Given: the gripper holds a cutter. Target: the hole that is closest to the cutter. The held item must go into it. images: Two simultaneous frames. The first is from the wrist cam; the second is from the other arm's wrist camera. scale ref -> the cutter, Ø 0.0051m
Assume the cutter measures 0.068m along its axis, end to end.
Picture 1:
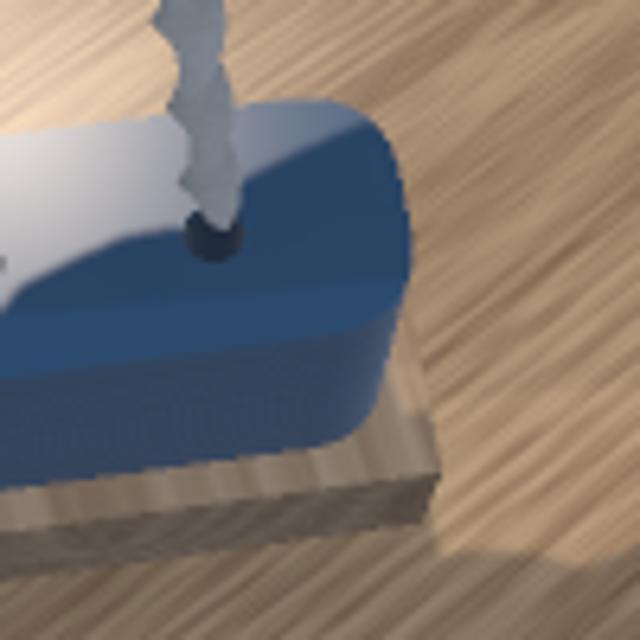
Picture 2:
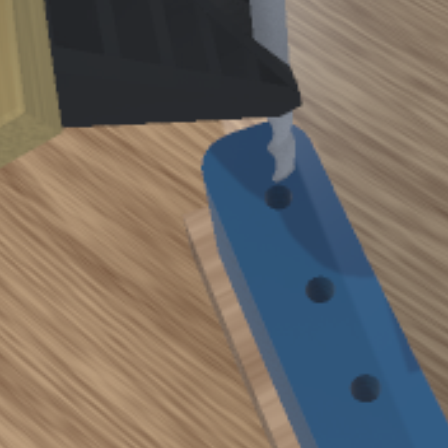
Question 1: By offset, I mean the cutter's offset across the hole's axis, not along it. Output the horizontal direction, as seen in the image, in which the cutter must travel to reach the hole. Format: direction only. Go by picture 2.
left

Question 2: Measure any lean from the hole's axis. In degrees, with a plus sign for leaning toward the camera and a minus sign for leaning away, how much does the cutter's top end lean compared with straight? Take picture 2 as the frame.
+4°
